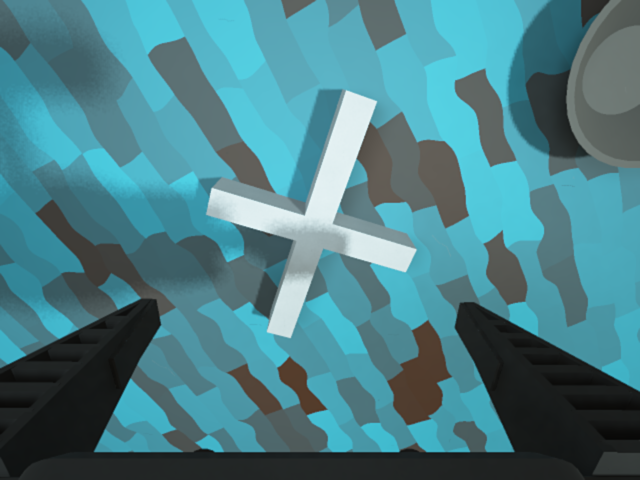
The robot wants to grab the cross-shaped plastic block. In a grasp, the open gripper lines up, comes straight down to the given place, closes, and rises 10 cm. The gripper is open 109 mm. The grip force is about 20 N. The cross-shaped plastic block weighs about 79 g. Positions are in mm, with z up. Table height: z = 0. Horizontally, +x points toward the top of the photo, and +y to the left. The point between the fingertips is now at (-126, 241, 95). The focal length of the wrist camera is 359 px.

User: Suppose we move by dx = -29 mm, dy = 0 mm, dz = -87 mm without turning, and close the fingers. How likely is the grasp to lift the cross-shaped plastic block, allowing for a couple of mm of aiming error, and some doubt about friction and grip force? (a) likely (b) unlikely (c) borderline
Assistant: c

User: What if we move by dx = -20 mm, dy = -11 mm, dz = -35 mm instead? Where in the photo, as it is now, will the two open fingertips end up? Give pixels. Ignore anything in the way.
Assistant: (219, 302) and (446, 305)

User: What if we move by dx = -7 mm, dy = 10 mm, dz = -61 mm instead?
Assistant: (188, 254) and (394, 257)

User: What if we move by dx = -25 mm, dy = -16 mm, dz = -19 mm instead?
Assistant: (222, 333) and (466, 335)

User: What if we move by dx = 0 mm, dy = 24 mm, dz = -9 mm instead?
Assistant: (105, 298) and (386, 301)
